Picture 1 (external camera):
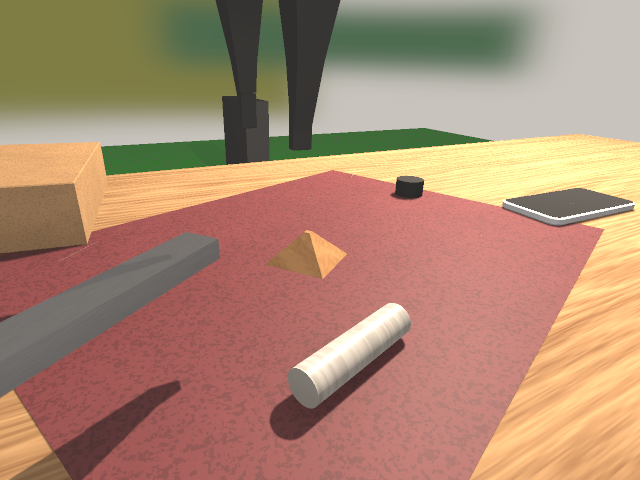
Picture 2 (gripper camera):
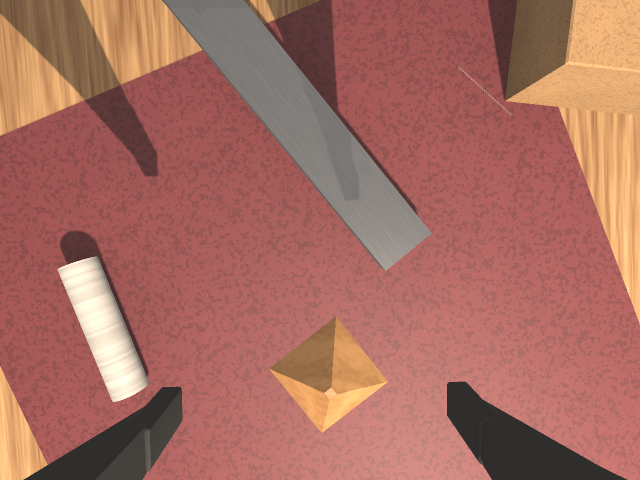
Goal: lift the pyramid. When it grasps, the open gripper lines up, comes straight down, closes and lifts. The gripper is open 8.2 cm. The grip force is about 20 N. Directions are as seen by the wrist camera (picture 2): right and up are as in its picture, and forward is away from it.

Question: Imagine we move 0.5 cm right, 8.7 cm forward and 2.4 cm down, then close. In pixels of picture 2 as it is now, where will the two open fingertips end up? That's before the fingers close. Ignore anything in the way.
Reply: [250, 378] and [403, 375]

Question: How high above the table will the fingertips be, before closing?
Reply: 1.0 cm

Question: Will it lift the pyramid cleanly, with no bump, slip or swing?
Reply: No
